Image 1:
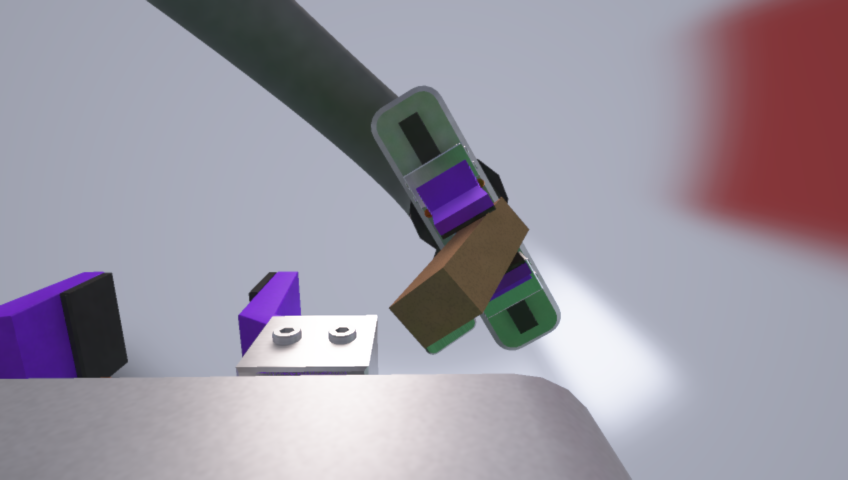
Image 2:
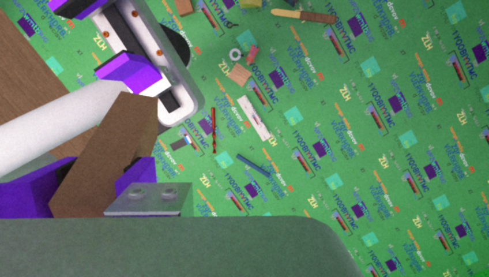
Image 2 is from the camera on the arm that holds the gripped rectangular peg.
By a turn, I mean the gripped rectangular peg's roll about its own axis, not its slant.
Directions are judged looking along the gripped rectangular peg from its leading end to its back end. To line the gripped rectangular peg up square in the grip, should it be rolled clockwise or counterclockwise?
Clockwise

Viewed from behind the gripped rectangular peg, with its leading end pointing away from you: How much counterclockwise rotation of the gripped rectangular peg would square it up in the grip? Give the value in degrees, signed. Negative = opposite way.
+12

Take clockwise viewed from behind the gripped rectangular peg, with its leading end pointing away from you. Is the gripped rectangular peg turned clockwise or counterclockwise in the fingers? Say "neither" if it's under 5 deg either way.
Clockwise

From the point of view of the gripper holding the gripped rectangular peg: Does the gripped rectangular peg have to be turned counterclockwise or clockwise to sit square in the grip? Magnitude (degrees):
12 deg counterclockwise
